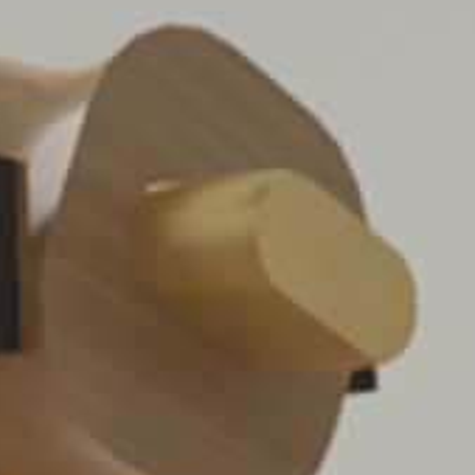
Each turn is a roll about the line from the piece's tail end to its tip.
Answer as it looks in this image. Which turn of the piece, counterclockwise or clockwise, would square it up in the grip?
Counterclockwise
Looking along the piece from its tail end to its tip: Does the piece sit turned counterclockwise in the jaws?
Yes
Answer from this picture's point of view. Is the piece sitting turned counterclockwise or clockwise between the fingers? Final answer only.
Clockwise
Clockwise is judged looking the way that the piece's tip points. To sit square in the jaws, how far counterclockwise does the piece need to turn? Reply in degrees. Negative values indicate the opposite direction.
-20
